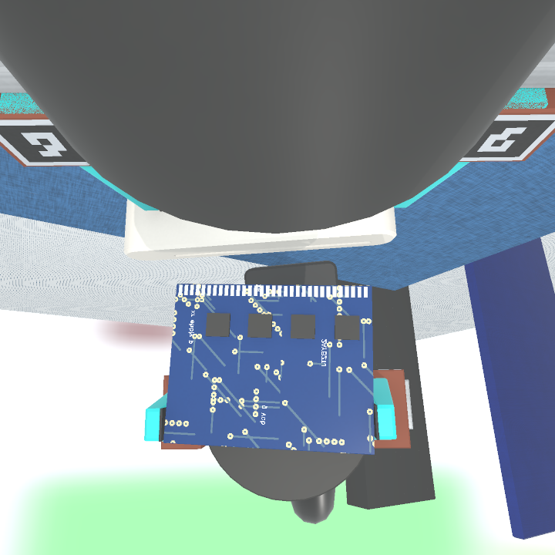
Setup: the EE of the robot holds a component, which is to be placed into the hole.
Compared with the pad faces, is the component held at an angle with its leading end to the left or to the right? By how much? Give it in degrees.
Right, 3°

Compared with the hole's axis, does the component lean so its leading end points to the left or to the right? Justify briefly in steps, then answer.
Leading end at (271, 284)
50 mm back along its center line: (266, 443)
If it were straight, that would be at (275, 444)
The difference has a component of 9.0 px to the left
At about 3.24 px/mm, that's 9.0 / 3.24 = 2.8 mm
Its rear end leans asin(2.8 / 50) = 3° that way, so its leading end points to the right
Final answer: Right

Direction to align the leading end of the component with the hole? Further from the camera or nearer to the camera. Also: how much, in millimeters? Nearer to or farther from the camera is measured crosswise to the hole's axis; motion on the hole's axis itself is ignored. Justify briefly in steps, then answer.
Leading end at (271, 284), hole at (269, 249)
Gap along the axis ≈ 11.1 mm
Pushed straight in, it lands at (271, 253)
Its miss has a component of 3.9 px further from the camera
Scale that way ≈ 0.85 px/mm
Offset = 3.9 / 0.85 = 4.6 mm
Final answer: Nearer, 4.6 mm

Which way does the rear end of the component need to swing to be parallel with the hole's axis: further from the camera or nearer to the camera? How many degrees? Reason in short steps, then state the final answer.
Leading end at (271, 284)
50 mm back along its center line: (266, 443)
If it were straight, that would be at (275, 444)
The difference has a component of 0.5 px further from the camera
At about 0.57 px/mm, that's 0.5 / 0.57 = 0.9 mm
Its rear end leans asin(0.9 / 50) = 1° that way, so its leading end points nearer to the camera
Final answer: Nearer, 1°

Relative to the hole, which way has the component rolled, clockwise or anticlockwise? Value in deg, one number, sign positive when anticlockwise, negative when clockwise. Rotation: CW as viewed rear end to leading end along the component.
-3

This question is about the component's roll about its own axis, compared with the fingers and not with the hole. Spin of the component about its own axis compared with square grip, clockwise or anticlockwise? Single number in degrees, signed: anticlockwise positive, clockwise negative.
0

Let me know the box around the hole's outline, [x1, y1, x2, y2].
[176, 241, 368, 256]

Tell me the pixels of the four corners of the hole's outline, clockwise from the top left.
(176, 255), (368, 241), (368, 243), (178, 256)

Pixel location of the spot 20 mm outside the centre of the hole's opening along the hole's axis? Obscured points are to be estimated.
(270, 309)

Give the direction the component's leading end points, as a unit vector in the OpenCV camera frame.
[0.03, -0.98, 0.21]

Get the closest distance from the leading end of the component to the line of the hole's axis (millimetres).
4.7 mm
